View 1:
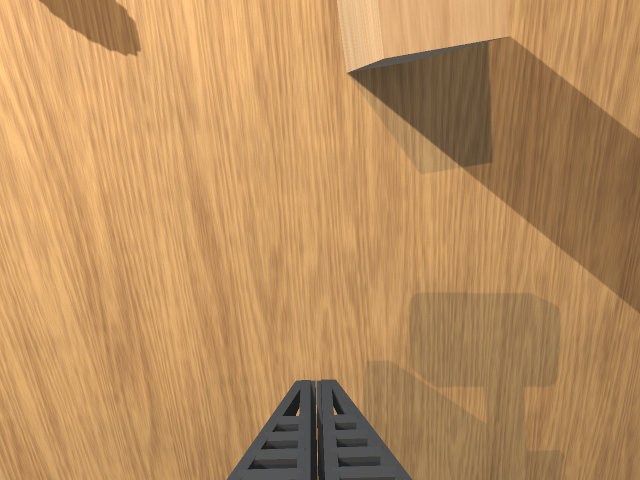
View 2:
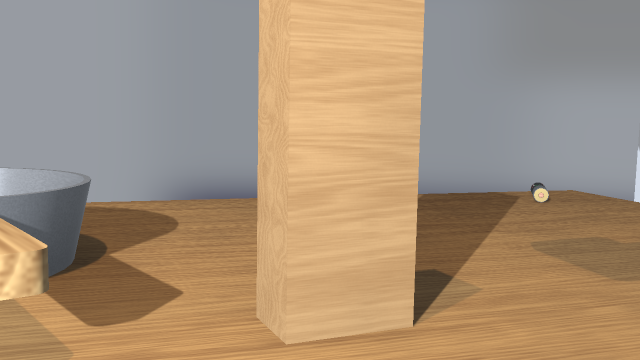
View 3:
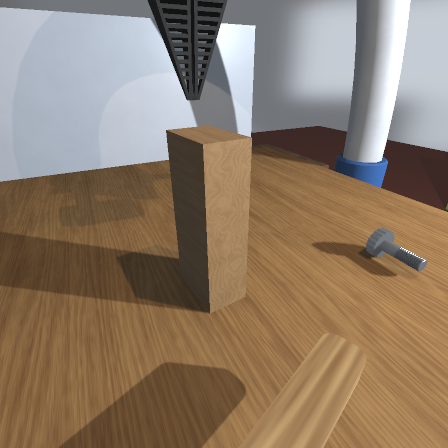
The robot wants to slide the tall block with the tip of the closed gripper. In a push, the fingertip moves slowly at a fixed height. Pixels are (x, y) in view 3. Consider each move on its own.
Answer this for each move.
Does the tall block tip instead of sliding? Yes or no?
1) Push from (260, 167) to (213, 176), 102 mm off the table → Yes
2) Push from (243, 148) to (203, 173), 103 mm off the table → Yes
